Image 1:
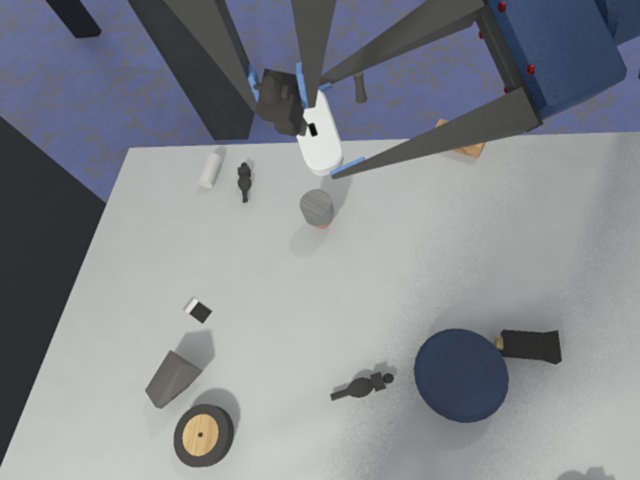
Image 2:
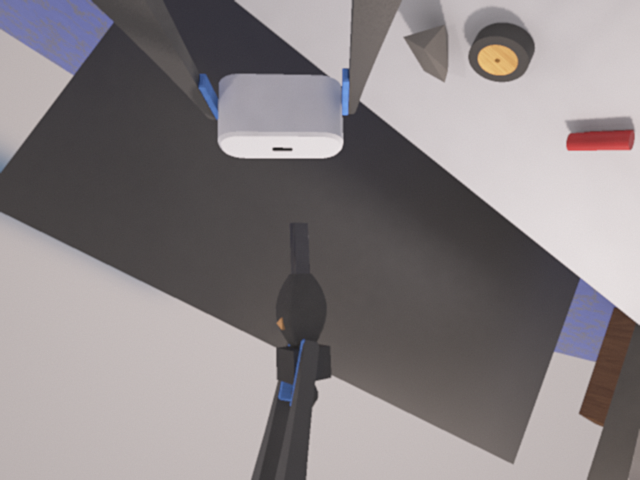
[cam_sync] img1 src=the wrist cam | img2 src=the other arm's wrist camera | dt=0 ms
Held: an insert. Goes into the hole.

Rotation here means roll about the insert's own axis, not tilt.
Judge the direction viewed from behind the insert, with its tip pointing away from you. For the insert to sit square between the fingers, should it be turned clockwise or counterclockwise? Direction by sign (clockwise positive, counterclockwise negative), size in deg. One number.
-16
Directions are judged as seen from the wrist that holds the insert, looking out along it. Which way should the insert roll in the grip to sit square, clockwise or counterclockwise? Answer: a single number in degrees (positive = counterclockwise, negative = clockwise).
16
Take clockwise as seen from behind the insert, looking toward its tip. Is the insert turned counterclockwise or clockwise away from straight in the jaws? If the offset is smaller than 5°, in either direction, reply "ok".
Clockwise
